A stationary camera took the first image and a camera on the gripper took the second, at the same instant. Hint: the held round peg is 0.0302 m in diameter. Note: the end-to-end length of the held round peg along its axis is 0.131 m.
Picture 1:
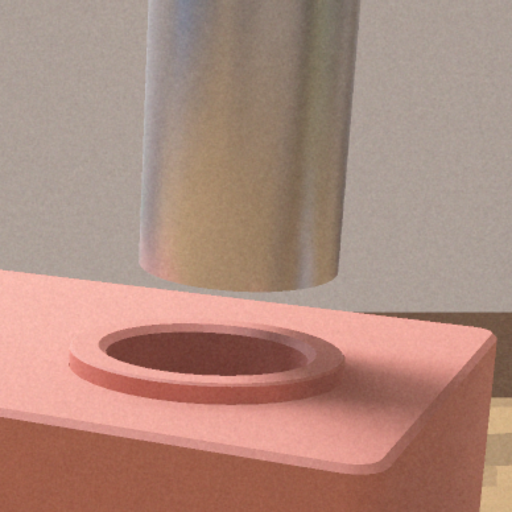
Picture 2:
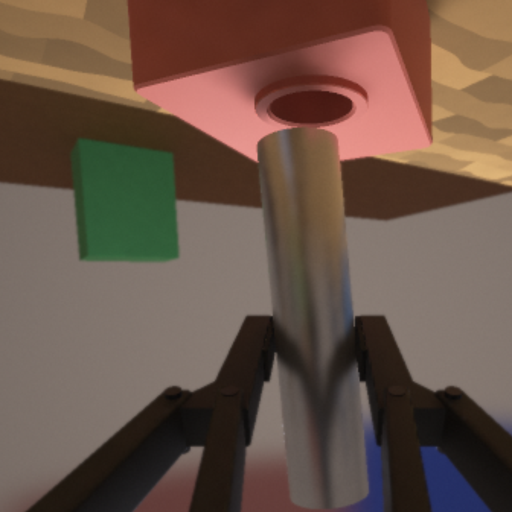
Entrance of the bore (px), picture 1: (207, 347)
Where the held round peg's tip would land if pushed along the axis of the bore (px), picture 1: (233, 342)
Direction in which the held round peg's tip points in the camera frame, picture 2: [-0.09, -1.00, -0.04]
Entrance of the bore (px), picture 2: (311, 111)

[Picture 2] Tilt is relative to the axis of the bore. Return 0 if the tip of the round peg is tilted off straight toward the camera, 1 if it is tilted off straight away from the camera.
1

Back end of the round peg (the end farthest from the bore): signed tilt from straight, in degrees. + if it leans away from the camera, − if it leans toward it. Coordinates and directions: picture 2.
-3°
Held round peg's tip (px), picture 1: (238, 265)

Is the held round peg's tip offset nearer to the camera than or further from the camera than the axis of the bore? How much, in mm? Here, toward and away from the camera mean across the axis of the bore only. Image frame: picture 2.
0.4 mm nearer
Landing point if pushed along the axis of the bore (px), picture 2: (296, 111)
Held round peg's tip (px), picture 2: (297, 145)
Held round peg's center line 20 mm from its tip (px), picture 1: (246, 133)
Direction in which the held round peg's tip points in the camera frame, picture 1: [-0.04, 0.95, 0.31]

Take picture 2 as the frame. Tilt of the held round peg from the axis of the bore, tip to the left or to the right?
Left

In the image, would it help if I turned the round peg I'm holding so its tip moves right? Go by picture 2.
Yes
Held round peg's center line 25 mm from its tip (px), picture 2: (303, 212)
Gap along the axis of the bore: 12.1 mm
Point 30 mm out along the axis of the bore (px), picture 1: (217, 147)
